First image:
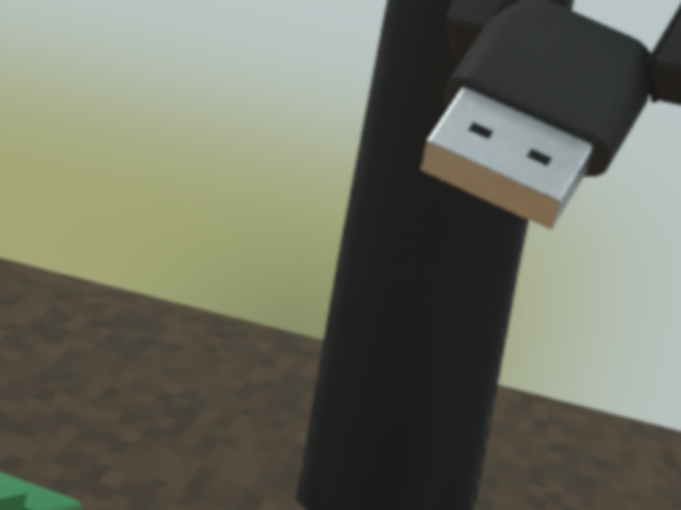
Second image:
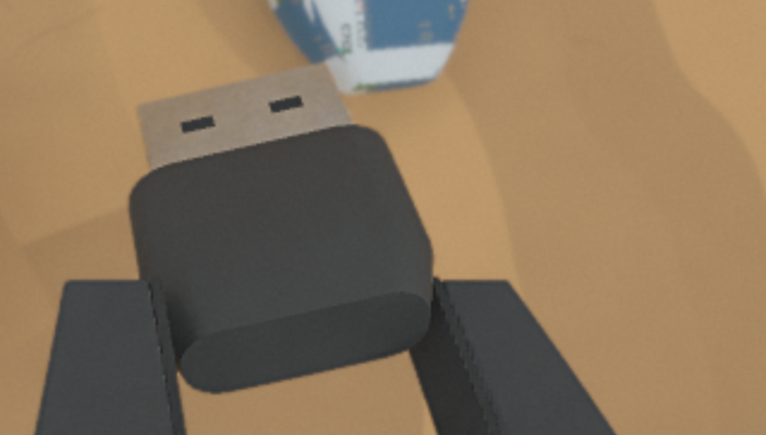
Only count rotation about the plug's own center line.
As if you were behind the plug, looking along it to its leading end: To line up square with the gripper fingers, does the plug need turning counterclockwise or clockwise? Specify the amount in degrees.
17° clockwise
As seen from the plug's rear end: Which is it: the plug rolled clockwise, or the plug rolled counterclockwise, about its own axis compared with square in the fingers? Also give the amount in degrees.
17° counterclockwise
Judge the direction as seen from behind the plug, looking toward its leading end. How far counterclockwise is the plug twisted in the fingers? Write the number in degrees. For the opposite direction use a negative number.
+17
